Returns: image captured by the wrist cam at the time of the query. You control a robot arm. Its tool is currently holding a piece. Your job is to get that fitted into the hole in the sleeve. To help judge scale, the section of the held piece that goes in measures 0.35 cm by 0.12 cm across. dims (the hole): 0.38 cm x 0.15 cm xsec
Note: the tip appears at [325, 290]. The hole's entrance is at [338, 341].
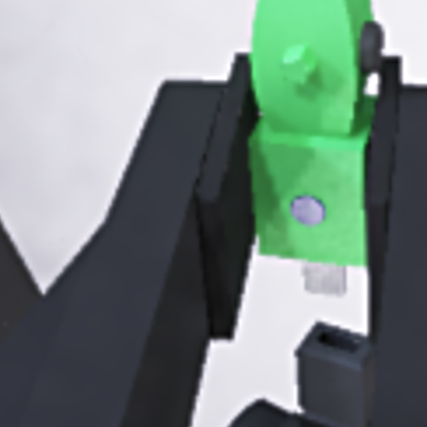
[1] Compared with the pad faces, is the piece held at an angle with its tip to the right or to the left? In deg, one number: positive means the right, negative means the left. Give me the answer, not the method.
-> 0
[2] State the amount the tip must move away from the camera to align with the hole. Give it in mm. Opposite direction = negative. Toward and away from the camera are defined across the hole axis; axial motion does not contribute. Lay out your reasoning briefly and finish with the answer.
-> Tip at [325, 290], hole at [338, 341]
Gap along the axis ≈ 7.3 mm
Pushed straight in, it lands at [329, 355]
Its miss has a component of 13.6 px nearer to the camera
Scale that way ≈ 8.06 px/mm
Offset = 13.6 / 8.06 = 1.7 mm
Answer: 1.7
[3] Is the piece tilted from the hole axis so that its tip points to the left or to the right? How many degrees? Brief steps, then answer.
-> Tip at [325, 290]
20 mm back along its center line: [316, 87]
If it were straight, that would be at [316, 87]
The difference has a component of 0.0 px to the right
At about 13.21 px/mm, that's 0.0 / 13.21 = 0.0 mm
Its tail end leans asin(0.0 / 20) = 0° that way
Answer: 0°
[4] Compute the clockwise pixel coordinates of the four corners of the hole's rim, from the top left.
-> [323, 330], [362, 342], [355, 353], [315, 340]
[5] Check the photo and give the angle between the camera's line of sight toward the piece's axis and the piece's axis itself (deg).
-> 49°
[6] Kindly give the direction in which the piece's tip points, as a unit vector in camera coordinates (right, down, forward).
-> [0.01, 0.86, 0.51]
